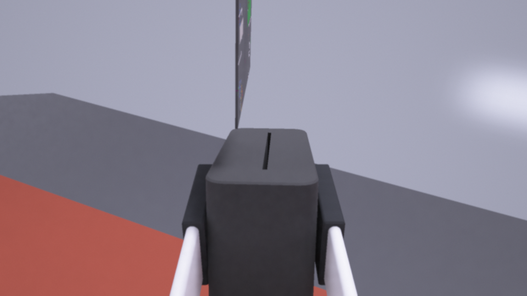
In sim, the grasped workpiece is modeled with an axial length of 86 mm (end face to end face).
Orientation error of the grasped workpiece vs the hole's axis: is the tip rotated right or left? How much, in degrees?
left, 1°

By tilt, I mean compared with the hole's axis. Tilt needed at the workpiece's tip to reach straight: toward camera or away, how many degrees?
Toward, 17°

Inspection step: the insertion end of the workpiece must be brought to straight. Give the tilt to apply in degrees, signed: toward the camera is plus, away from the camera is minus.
17°

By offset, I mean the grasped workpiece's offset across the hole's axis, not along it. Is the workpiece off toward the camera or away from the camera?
away from the camera

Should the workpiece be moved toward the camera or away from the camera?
toward the camera

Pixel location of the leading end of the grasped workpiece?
[243, 94]

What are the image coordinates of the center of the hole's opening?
[267, 148]

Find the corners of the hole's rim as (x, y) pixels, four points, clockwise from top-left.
[267, 132], [271, 132], [267, 168], [262, 168]

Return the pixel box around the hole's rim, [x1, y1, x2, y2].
[262, 132, 271, 168]

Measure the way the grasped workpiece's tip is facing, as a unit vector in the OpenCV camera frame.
[-0.04, 0.85, 0.53]

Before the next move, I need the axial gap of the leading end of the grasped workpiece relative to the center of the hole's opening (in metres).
0.0199 m

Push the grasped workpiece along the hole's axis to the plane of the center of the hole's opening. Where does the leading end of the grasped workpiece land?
[243, 145]
